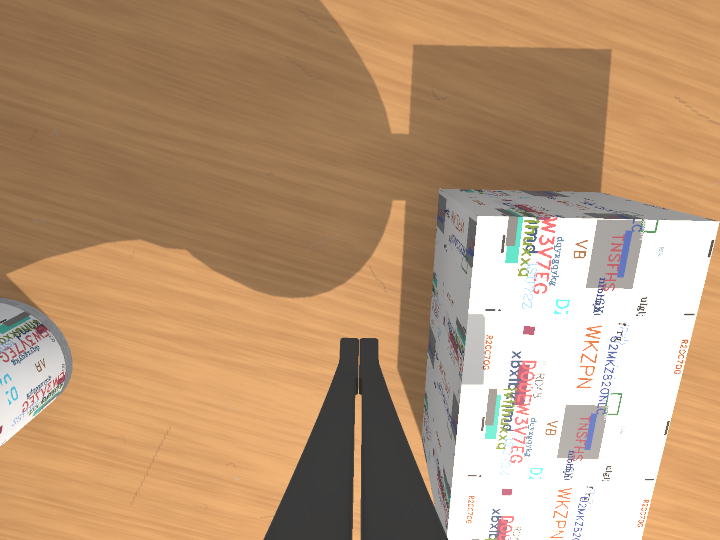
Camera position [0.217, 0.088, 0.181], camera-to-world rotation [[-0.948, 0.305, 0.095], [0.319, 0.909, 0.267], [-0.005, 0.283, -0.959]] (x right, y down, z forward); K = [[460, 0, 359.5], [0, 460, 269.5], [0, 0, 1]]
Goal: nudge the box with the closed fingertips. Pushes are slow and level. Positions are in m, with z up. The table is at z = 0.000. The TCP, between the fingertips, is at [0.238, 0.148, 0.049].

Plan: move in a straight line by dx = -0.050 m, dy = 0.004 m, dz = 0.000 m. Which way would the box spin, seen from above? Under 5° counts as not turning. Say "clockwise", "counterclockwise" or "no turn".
clockwise

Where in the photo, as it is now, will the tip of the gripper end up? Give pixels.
[519, 310]

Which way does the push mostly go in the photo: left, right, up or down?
right

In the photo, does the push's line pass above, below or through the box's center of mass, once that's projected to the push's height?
Above it
